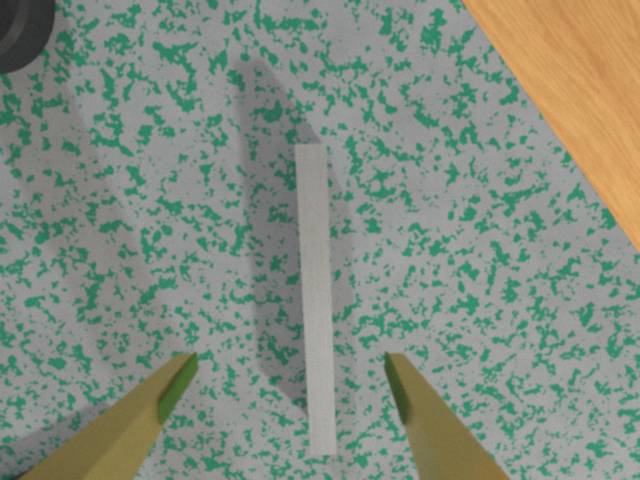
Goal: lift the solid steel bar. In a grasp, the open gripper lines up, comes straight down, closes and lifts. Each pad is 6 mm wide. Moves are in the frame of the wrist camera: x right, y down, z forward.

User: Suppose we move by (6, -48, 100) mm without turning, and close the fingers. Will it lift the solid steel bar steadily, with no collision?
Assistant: No.
